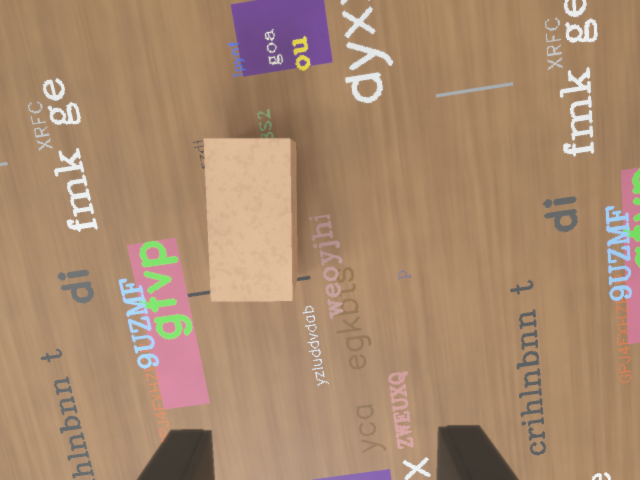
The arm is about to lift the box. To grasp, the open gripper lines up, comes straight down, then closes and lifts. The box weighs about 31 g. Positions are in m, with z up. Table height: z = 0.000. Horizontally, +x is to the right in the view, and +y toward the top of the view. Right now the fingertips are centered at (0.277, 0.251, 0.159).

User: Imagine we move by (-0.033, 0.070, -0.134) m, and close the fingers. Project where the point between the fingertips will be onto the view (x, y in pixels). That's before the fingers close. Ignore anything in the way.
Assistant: (253, 148)

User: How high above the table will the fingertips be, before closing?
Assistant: 0.025 m

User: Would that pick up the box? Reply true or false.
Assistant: true

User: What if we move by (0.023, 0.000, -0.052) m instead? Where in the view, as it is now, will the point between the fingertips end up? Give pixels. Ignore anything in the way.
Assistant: (394, 363)

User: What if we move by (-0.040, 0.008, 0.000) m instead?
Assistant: (135, 433)
